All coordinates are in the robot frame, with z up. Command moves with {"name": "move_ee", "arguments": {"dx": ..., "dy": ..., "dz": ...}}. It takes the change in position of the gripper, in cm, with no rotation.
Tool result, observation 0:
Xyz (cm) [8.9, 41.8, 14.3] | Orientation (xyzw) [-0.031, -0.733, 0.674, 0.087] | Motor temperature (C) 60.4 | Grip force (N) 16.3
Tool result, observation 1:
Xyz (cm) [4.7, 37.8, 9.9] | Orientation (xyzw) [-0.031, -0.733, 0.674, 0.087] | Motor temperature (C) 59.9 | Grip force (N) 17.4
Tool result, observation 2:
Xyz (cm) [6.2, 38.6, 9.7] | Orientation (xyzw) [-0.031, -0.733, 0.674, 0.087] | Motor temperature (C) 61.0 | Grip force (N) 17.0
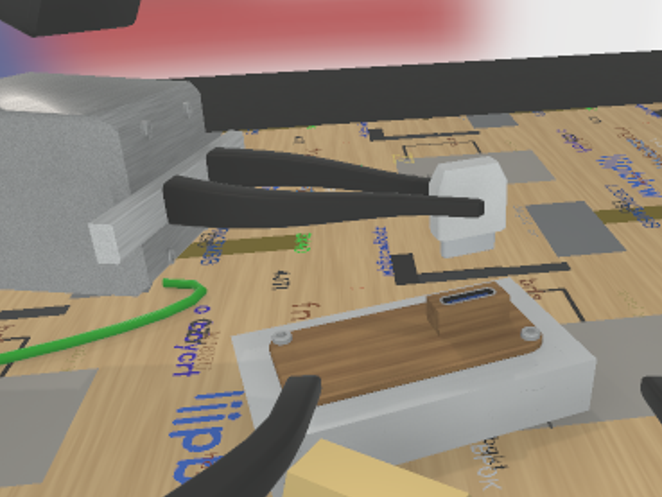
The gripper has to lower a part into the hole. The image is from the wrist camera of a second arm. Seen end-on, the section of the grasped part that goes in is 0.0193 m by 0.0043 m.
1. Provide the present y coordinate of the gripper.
38.6 cm
